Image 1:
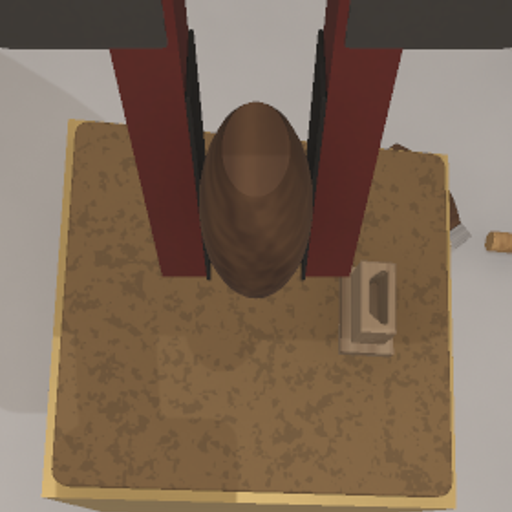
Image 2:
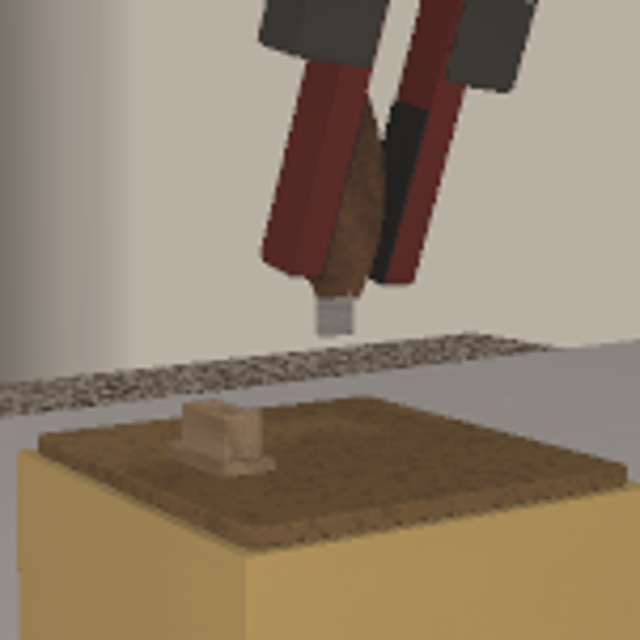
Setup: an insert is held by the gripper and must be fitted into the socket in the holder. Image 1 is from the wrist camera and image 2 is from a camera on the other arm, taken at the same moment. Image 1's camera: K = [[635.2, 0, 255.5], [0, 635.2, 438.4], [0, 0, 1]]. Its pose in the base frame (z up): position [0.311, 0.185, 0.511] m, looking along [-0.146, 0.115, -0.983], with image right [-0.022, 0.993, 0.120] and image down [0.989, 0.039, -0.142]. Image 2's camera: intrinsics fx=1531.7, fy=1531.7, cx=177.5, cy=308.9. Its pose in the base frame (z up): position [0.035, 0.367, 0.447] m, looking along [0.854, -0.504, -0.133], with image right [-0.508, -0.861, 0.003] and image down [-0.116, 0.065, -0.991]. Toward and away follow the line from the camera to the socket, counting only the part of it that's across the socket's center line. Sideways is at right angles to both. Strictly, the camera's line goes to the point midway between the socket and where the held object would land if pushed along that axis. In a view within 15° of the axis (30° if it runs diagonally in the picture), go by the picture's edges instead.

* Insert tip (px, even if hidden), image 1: (255, 265)
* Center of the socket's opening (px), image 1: (379, 296)
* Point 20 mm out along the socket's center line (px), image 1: (415, 253)
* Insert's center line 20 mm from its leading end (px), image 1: (255, 233)
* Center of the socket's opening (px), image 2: (220, 407)
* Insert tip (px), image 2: (338, 335)
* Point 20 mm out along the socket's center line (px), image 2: (221, 296)
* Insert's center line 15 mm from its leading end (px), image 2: (338, 255)
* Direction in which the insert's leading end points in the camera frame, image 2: [-0.01, 1.00, -0.08]
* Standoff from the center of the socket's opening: 11 mm
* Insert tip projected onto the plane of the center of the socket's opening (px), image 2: (337, 393)
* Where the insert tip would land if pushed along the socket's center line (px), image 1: (249, 289)

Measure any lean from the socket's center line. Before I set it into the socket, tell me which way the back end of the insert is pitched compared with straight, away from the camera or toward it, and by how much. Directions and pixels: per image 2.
Away from the camera by 12°

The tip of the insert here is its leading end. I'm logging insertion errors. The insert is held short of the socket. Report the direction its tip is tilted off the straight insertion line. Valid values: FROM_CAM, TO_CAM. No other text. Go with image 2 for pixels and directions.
TO_CAM

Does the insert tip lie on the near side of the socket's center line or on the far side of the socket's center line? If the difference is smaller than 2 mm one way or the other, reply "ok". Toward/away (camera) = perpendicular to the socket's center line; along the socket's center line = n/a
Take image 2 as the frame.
Far side
